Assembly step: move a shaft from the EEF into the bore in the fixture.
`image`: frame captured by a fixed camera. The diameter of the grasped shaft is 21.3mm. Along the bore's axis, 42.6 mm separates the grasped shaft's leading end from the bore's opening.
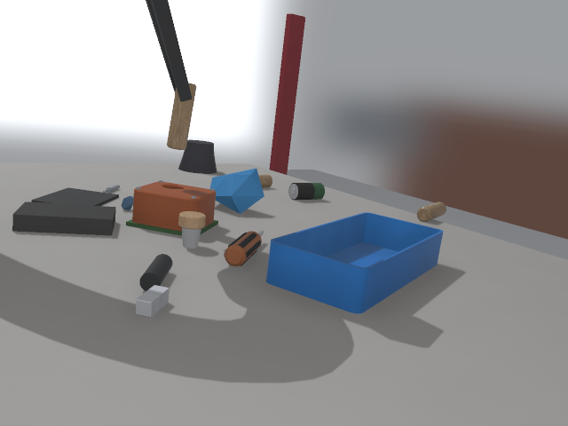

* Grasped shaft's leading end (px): x=176, y=148
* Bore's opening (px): x=173, y=186
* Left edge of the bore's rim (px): x=162, y=185
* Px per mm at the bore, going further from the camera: 0.2
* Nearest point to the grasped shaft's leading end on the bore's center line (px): x=176, y=148
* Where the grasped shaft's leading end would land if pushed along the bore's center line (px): x=173, y=186
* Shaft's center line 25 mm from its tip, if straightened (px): x=177, y=125

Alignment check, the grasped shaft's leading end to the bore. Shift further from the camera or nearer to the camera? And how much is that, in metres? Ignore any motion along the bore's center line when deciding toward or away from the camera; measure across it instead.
Unclear from this view: probably between 0.020 m nearer and 0.005 m further. I'd look again from closer, or from another side.

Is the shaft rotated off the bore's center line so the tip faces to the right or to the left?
Left

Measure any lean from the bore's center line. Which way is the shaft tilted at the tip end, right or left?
Left
